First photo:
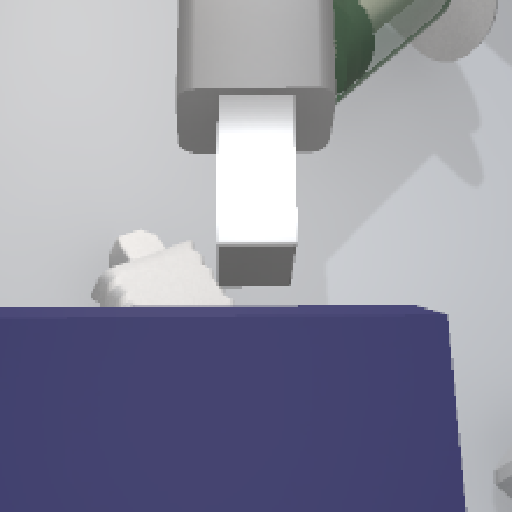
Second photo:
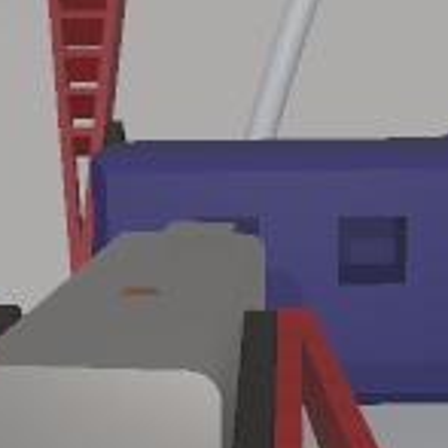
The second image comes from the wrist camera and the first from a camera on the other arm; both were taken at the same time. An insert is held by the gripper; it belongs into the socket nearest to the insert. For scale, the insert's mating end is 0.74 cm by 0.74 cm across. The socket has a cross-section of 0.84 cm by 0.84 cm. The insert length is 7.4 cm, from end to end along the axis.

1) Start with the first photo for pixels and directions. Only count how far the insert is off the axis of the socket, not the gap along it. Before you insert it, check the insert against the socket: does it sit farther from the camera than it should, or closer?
Closer

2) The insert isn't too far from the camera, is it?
No, it isn't.

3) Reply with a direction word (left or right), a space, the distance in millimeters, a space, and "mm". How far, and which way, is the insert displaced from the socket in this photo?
right 2.1 mm

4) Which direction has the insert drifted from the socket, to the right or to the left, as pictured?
It has drifted to the right.
